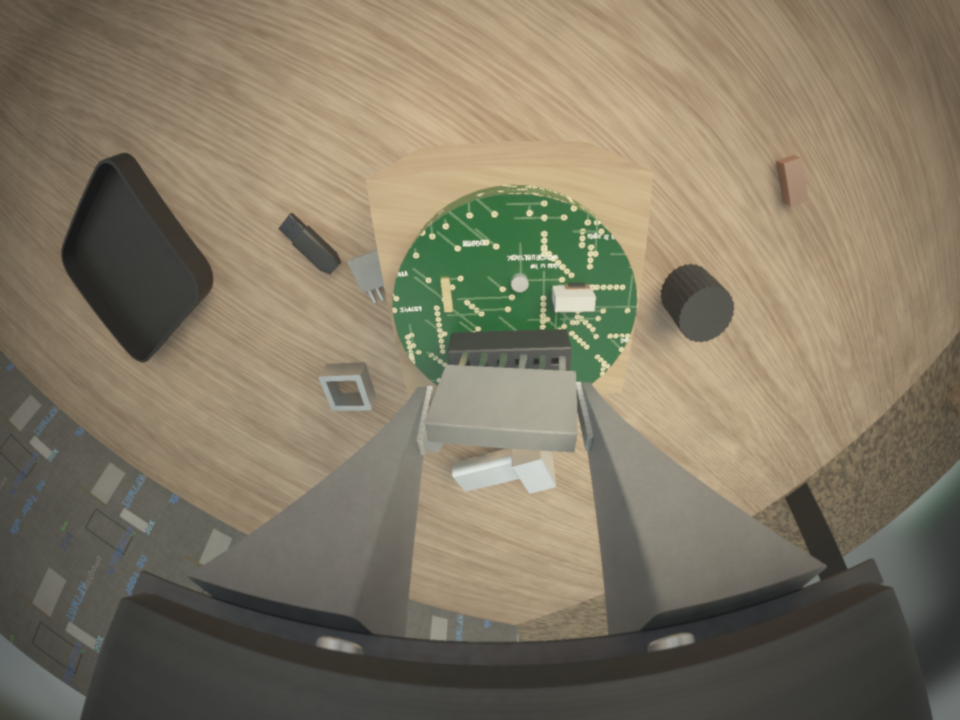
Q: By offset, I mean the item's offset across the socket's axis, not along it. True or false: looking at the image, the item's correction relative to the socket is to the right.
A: False
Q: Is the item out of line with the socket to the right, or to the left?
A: right
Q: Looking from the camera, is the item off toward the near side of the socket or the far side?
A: Near side
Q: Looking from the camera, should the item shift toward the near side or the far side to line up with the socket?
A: Far side
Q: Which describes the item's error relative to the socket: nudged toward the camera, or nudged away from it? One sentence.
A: It's nudged toward the camera.
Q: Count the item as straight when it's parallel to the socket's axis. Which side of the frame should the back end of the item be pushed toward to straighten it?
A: Right
